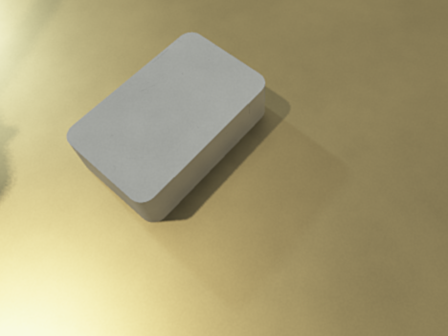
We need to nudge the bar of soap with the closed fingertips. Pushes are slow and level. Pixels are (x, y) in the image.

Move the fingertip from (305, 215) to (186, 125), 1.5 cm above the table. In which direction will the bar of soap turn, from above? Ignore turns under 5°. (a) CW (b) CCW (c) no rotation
c
